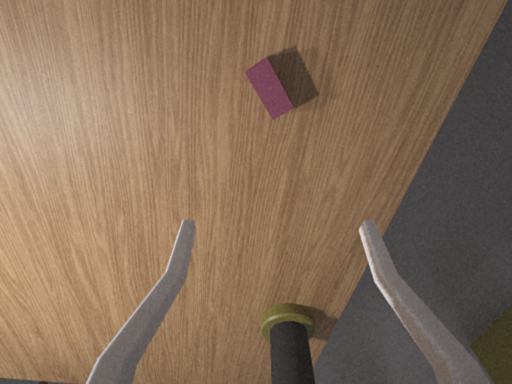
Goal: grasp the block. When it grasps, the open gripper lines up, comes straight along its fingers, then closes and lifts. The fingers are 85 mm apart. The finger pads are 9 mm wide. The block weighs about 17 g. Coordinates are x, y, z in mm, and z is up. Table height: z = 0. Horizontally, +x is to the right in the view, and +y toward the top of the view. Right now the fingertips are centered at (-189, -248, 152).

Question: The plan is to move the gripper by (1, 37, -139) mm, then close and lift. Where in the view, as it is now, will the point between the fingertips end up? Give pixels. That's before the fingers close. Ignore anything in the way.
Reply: (271, 91)

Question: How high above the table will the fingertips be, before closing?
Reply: 13 mm

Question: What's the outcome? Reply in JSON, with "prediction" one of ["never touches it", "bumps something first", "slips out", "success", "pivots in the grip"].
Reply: {"prediction": "success"}

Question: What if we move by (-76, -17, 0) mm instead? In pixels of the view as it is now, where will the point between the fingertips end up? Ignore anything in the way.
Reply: (137, 248)

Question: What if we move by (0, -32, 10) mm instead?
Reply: (276, 283)

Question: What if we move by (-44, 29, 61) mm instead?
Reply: (126, 288)

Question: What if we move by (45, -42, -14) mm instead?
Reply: (343, 263)
